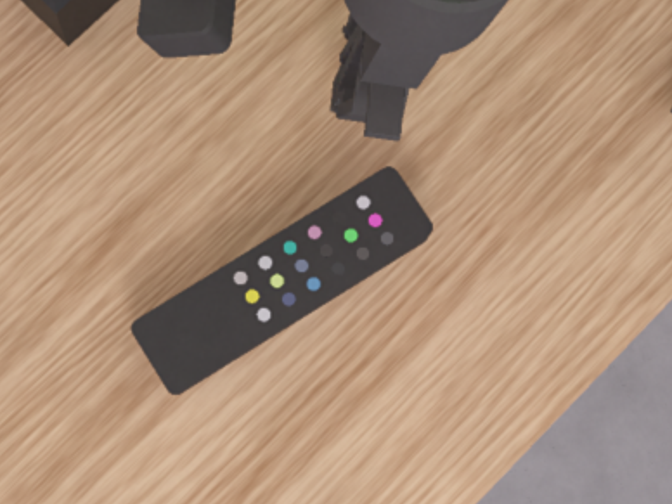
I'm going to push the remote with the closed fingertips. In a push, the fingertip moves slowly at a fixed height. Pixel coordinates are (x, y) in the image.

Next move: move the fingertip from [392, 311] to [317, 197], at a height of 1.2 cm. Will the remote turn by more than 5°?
Yes.
